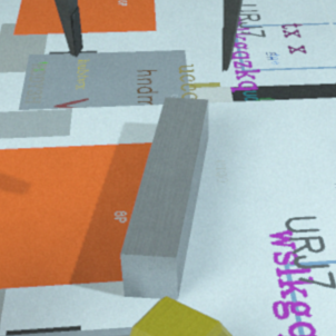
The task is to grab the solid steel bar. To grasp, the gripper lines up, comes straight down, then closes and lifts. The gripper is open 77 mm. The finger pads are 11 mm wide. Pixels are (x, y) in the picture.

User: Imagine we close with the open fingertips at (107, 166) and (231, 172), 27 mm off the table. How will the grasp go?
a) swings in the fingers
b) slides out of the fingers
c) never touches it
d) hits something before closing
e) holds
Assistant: e
